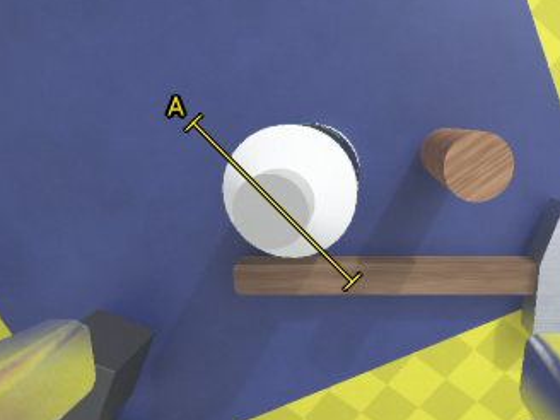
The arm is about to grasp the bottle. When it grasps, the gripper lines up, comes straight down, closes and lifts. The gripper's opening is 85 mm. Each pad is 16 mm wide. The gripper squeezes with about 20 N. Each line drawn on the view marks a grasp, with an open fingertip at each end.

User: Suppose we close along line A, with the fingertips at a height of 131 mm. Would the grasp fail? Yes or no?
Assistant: No
